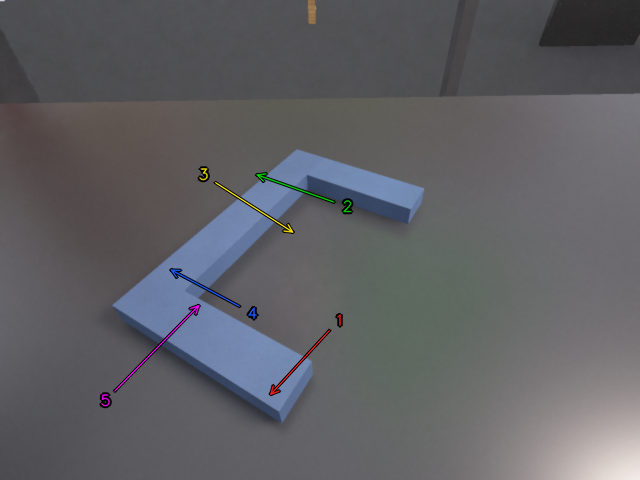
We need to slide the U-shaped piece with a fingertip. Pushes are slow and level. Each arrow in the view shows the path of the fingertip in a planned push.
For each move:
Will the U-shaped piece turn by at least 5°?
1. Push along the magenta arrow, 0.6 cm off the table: No
